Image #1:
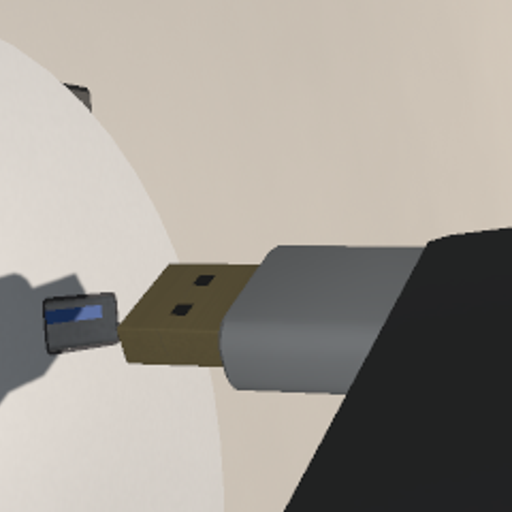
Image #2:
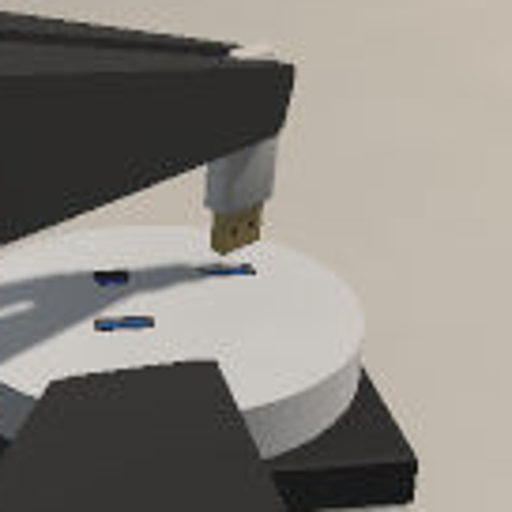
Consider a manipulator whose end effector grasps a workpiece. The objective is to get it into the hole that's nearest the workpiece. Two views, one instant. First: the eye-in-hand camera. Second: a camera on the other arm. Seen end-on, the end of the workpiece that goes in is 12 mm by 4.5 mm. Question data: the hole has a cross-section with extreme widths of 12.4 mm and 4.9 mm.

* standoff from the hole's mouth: 6.6 mm
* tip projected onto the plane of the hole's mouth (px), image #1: x=91, y=318
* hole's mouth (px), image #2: x=227, y=270

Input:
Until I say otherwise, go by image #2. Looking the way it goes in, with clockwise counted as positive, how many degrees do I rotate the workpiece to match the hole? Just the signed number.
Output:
+31

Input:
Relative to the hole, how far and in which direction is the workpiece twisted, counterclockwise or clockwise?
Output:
It's twisted 31° counterclockwise.
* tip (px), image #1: x=147, y=311

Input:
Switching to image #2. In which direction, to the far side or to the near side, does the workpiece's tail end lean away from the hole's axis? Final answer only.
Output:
near side

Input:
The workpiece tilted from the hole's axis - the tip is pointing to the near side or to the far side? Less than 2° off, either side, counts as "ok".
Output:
far side

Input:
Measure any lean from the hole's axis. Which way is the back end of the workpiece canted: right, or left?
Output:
It's canted right.

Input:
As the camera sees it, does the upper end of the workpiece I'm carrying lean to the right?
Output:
Yes
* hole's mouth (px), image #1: x=82, y=322
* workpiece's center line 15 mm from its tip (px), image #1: x=282, y=315
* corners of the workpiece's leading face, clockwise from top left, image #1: x=168, y=261, x=178, y=296, x=125, y=365, x=114, y=327
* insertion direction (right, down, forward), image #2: [0.00, 0.88, 0.48]
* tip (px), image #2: x=234, y=244
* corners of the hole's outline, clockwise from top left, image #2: x=199, y=267, x=250, y=264, x=254, y=273, x=203, y=276
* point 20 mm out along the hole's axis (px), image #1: x=260, y=299
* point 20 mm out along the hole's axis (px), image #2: x=230, y=192
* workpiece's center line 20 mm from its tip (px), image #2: x=241, y=170
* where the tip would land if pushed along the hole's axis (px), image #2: x=233, y=269
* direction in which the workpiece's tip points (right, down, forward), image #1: [-0.97, 0.01, 0.24]
